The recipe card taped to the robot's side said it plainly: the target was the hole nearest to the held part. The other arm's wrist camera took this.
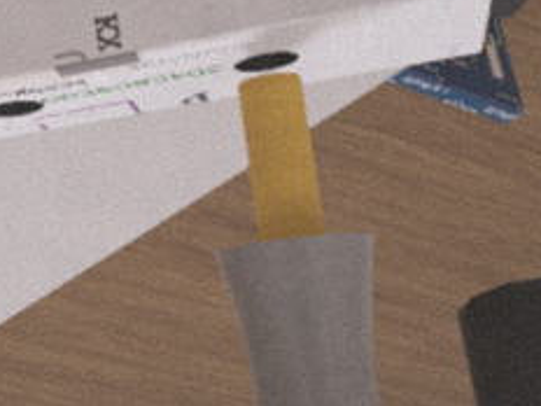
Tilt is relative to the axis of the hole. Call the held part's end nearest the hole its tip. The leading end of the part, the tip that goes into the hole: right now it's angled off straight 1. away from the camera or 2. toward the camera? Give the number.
2

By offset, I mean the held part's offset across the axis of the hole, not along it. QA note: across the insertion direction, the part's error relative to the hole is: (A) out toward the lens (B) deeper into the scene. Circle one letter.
A

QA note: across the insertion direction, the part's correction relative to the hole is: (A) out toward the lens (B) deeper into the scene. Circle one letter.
B

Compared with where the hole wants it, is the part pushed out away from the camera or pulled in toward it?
Pulled in
